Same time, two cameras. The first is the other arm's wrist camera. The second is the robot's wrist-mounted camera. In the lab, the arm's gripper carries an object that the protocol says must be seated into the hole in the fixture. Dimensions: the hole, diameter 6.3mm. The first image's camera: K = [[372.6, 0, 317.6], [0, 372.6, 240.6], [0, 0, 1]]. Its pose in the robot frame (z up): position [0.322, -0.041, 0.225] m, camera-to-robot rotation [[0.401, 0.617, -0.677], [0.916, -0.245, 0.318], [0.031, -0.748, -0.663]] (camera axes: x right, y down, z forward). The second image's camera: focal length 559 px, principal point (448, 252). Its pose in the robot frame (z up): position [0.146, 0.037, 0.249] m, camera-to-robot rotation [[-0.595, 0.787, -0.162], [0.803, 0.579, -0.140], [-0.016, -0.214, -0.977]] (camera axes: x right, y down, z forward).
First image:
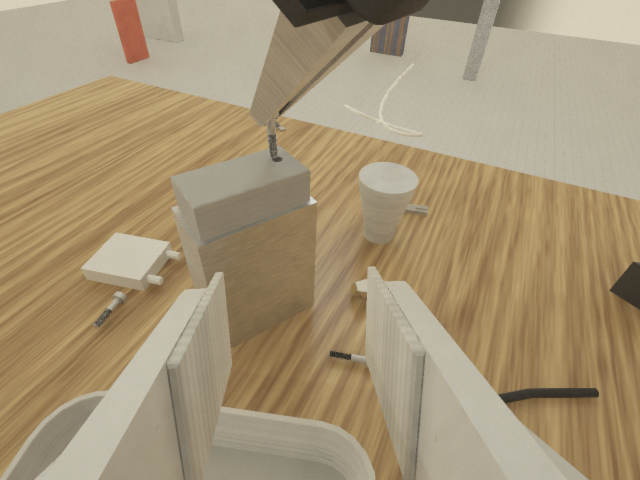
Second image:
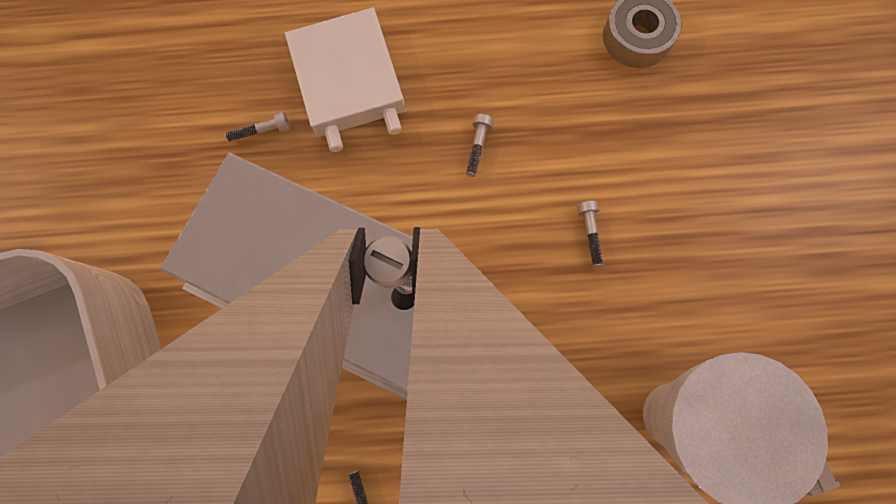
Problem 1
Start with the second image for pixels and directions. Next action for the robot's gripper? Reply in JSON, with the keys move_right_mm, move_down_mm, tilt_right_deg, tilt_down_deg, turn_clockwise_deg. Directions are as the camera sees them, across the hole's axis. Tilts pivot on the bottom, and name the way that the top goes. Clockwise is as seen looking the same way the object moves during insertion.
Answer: {"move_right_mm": -0.6, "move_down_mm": 3.0, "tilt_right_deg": 2, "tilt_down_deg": 0, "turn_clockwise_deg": 0}
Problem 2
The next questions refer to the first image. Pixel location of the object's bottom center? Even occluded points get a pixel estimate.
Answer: (273, 156)
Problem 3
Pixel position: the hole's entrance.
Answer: (277, 159)
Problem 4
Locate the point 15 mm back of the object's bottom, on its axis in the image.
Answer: (271, 132)
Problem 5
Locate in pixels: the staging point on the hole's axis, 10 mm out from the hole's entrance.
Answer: (276, 143)
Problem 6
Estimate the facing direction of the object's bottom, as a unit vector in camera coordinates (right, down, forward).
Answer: [-0.01, 0.73, 0.69]
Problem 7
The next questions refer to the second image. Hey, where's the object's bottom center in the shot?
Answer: (406, 283)
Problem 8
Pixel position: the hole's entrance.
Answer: (404, 297)
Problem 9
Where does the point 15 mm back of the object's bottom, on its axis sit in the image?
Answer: (397, 272)
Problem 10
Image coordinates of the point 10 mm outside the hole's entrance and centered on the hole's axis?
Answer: (400, 290)
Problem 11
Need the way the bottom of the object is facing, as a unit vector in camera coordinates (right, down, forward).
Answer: [0.05, 0.21, 0.98]
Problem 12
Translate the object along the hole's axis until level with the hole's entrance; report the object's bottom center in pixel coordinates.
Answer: (406, 284)
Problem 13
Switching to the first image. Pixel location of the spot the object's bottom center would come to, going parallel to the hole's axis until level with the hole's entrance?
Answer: (273, 157)
